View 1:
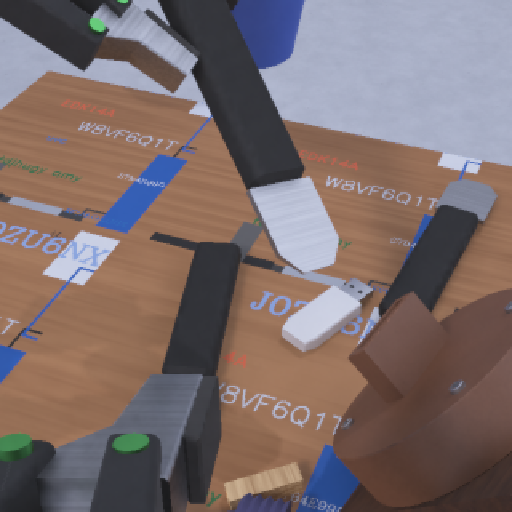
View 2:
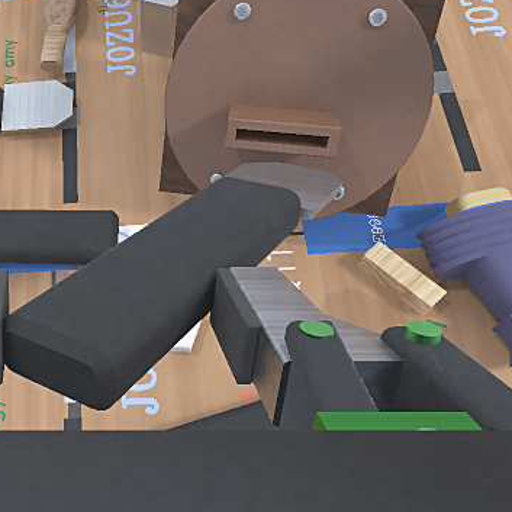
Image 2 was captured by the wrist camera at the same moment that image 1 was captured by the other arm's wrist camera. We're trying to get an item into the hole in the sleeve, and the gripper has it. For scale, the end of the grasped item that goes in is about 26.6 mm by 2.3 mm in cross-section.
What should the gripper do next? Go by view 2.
Swing the item's tail end 21° right, pivoting on its tip. Shift the item 4.5 mm left and 1.0 mm up in the image. Then slide it straight in.
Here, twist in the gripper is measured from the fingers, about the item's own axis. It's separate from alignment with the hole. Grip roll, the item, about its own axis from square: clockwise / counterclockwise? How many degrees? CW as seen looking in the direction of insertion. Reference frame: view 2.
counterclockwise, 1°
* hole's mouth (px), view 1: (380, 323)
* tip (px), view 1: (318, 269)
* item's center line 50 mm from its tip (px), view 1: (255, 135)
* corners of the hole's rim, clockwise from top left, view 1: (396, 301), (403, 298), (362, 346), (356, 349)
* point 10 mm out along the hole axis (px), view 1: (362, 301)
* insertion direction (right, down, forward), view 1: [0.65, 0.73, 0.21]
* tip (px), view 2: (300, 168)
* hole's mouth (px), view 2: (281, 138)
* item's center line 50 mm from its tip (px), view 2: (225, 227)
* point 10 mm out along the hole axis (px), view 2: (282, 146)
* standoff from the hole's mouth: 28.4 mm
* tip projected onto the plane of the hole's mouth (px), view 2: (295, 142)
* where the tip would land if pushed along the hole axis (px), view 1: (372, 332)
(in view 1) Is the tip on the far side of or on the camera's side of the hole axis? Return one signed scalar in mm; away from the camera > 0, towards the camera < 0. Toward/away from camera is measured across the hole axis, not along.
-2.2
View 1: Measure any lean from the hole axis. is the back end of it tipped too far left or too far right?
right
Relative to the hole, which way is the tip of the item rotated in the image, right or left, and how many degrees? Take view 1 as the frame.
Left, 15 degrees
